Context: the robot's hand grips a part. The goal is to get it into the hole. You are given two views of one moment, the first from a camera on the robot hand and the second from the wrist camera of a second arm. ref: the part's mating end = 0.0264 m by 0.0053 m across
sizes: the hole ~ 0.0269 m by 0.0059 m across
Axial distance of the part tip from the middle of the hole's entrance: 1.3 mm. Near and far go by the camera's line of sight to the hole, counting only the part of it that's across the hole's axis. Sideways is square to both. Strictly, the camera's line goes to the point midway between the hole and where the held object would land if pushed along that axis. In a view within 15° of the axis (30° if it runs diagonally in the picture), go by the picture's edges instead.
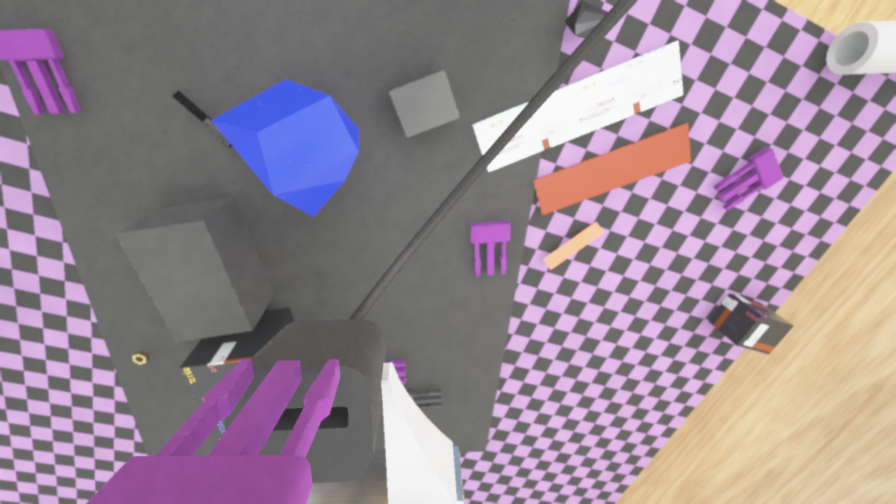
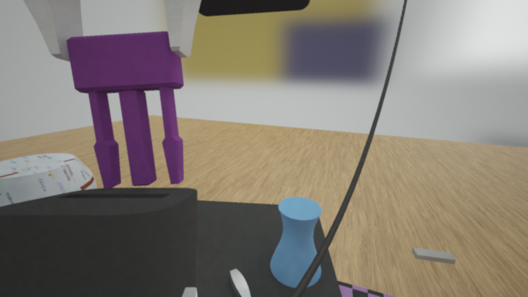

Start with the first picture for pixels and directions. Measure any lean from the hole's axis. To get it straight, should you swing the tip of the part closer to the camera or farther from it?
farther

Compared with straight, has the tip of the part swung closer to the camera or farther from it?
closer

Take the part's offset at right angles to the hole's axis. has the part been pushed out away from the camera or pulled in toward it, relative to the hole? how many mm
pulled in toward the camera, 11.8 mm
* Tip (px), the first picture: (290, 368)
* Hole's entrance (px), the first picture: (294, 419)
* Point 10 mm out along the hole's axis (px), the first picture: (279, 444)
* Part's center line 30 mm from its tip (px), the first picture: (222, 472)
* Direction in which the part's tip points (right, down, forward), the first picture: [-0.01, -0.30, 0.96]
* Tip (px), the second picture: (145, 183)
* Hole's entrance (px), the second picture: (115, 195)
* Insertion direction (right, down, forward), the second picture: [0.00, 1.00, -0.02]
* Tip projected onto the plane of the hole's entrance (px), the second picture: (145, 187)
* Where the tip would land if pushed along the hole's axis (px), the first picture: (292, 366)

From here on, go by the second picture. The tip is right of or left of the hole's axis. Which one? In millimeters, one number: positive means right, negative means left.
+7.3

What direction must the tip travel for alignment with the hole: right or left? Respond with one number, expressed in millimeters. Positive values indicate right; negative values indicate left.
-7.3

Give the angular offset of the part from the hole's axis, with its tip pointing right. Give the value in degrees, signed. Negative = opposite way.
+8

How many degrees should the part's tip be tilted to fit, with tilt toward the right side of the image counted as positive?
-8°
